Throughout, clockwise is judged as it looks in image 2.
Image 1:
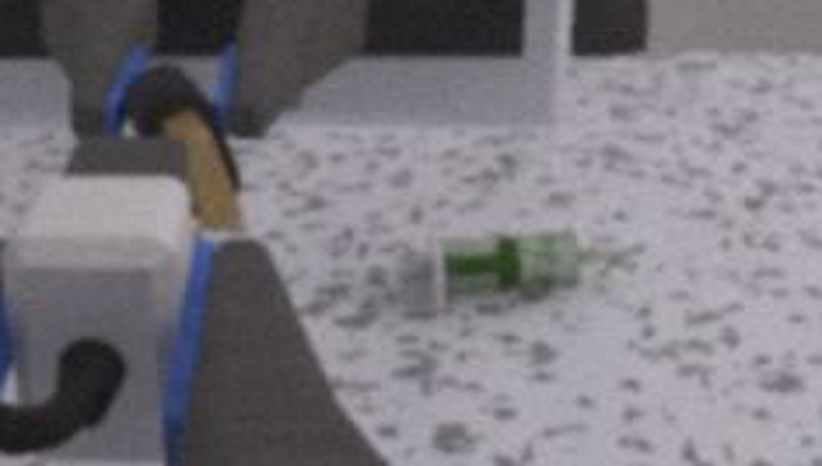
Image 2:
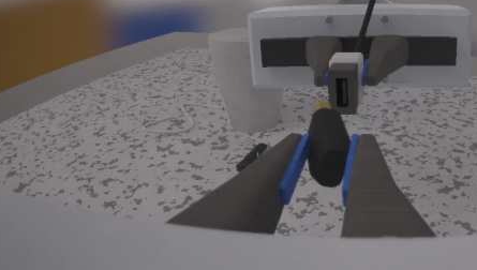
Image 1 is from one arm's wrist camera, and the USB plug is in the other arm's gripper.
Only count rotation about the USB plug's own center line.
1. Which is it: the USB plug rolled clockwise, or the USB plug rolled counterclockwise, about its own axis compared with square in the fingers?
clockwise

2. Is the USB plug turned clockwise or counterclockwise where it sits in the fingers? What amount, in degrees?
clockwise, 20°

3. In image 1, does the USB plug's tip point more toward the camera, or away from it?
toward
